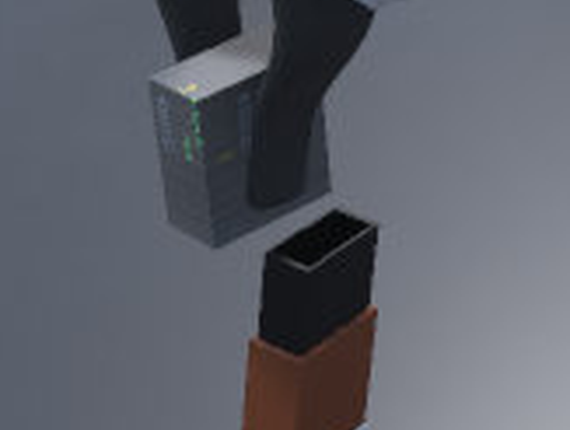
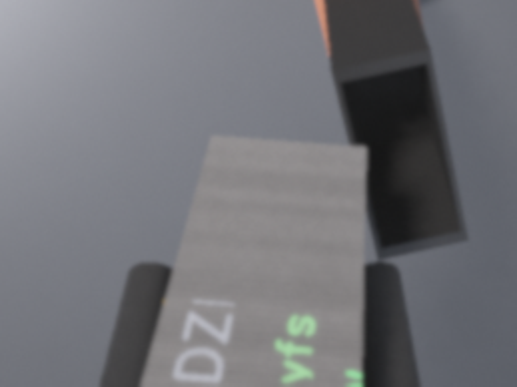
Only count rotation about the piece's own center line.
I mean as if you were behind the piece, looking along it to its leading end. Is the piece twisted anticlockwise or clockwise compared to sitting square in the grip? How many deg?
0 degrees
